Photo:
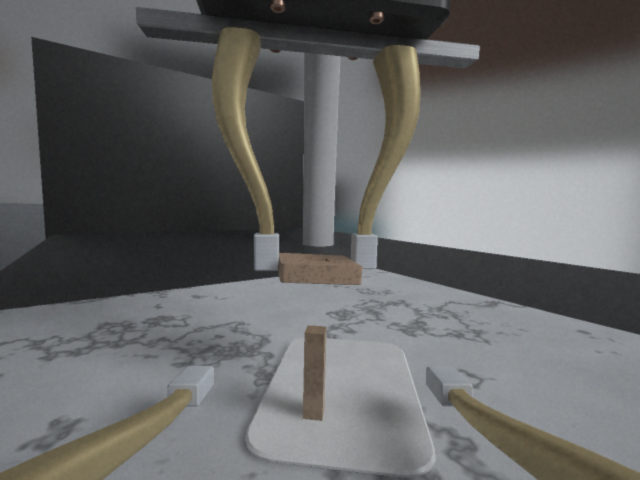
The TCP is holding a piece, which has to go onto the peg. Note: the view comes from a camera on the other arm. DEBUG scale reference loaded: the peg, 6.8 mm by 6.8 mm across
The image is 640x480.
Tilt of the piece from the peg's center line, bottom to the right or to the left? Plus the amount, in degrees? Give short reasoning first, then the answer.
Bottom at (315, 275)
10 mm back along its center line: (317, 252)
If it were straight, that would be at (316, 252)
The difference has a component of 1.1 px to the right
At about 2.4 px/mm, that's 1.1 / 2.4 = 0.5 mm
Its tail end leans asin(0.5 / 10) = 3° that way, so its bottom points to the left
=> 3 degrees left
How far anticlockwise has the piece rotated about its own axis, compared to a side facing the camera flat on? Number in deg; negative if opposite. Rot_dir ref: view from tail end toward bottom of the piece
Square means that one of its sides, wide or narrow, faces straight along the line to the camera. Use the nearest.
9
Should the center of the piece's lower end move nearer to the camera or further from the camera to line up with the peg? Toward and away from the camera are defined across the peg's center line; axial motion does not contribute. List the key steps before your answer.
Bottom at (315, 275), peg at (315, 329)
Gap along the axis ≈ 12.8 mm
Pushed straight on, it lands at (315, 305)
Its miss has a component of 23.8 px further from the camera
Scale that way ≈ 0.91 px/mm
Offset = 23.8 / 0.91 = 26.2 mm
=> Nearer
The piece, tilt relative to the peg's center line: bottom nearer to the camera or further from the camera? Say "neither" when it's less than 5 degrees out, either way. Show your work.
If it were straight, the piece would be seen about 77° from end-on
It's seen about 79° from end-on
Its tail end leans 79 - 77 = 2° further from the camera, so its bottom points nearer to the camera
=> neither
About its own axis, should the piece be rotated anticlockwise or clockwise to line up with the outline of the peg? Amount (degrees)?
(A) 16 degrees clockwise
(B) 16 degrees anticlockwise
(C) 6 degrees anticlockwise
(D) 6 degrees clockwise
A
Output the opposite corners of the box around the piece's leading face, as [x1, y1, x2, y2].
[277, 267, 362, 285]
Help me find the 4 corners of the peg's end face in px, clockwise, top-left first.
(307, 325), (326, 326), (324, 334), (304, 332)
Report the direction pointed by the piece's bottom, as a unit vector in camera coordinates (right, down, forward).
[-0.07, 0.99, 0.08]
